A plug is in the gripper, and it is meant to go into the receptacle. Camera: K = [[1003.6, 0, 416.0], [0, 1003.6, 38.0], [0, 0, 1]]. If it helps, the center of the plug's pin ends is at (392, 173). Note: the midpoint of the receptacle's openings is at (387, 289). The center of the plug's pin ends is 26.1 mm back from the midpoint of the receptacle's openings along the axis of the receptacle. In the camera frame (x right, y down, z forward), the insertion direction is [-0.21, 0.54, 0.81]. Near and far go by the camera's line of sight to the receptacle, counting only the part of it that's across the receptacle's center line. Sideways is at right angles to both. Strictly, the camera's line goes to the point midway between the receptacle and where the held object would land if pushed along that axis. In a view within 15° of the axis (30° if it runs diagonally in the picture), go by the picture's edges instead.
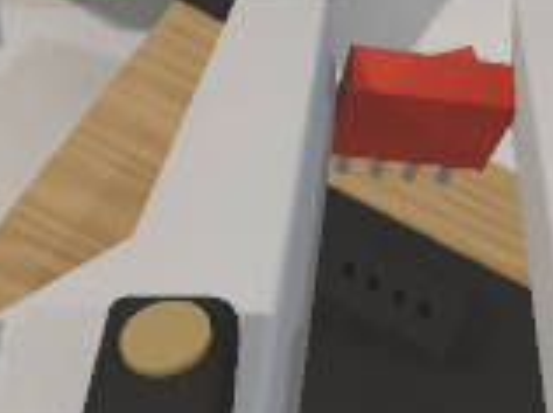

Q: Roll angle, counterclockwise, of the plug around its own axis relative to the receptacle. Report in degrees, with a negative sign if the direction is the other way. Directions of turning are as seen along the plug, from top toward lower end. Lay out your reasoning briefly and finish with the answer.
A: Across its lower end, its midline runs from (335, 167) to (447, 179)
Matched to the receptacle, that would run from (341, 147) to (443, 200)
So it's rolled about 24° counterclockwise
Answer: 24
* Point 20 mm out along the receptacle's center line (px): (423, 224)
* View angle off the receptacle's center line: 22 deg
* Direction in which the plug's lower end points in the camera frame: [-0.21, 0.54, 0.81]
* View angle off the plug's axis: 28 deg
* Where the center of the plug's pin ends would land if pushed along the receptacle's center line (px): (351, 266)
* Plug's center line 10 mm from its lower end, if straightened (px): (412, 127)
